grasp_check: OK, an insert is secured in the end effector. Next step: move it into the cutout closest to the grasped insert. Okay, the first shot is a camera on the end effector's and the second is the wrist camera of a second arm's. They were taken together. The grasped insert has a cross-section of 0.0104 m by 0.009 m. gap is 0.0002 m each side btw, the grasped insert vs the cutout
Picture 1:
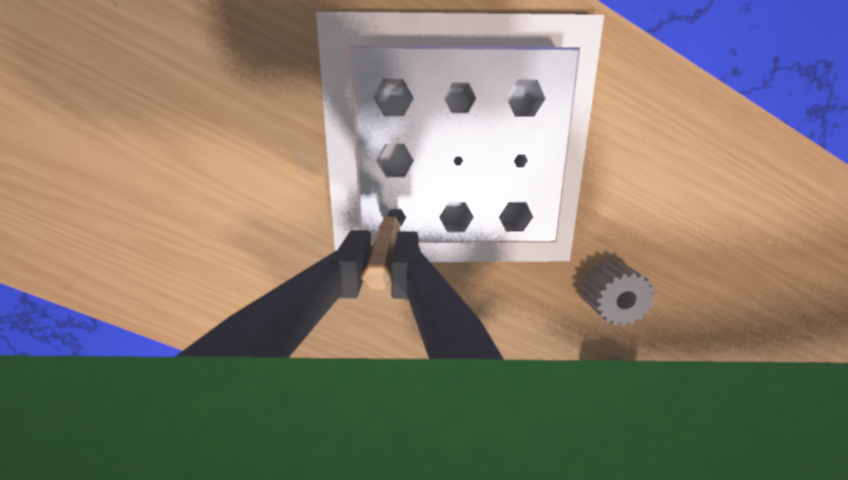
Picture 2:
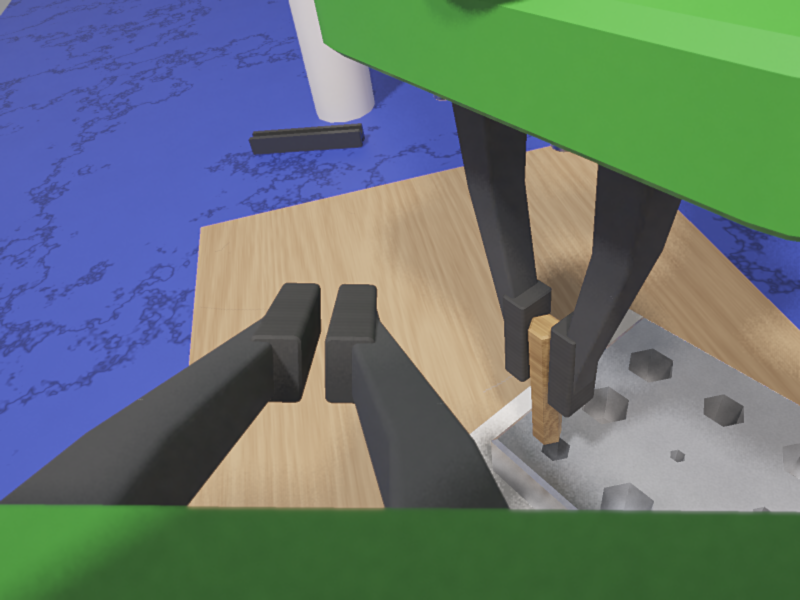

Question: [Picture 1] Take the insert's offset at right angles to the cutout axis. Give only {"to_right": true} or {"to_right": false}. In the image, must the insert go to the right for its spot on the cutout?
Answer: {"to_right": true}
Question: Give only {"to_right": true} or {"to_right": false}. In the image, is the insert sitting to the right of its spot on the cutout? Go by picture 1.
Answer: {"to_right": false}
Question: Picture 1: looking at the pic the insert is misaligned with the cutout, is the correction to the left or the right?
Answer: to the right
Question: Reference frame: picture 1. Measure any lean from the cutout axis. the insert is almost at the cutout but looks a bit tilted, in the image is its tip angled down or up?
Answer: its tip is angled up.
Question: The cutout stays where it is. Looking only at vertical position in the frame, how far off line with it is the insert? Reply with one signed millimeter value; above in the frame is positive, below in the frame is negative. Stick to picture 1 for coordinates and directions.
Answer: -1.9 mm
